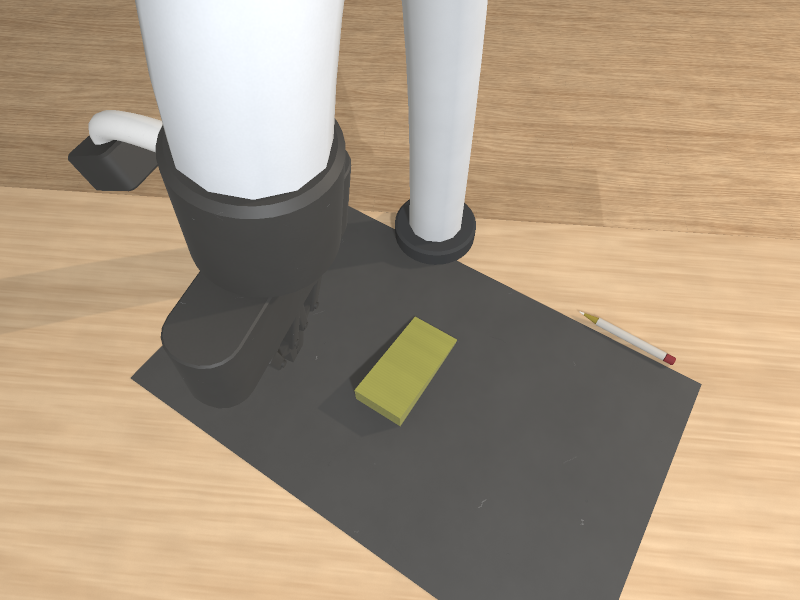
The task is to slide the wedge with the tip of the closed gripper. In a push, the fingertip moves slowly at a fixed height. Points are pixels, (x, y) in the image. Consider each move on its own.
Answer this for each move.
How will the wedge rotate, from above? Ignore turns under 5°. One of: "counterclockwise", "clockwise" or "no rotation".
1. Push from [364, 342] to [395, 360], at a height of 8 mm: clockwise
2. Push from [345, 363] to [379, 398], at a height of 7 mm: counterclockwise
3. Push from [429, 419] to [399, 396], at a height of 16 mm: clockwise
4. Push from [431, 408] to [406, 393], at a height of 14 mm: clockwise
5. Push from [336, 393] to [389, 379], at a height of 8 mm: counterclockwise
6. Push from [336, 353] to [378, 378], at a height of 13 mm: counterclockwise
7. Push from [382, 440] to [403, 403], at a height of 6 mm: counterclockwise
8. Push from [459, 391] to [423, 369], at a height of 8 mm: counterclockwise
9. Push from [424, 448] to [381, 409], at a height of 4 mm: clockwise
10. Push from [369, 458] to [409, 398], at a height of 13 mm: counterclockwise
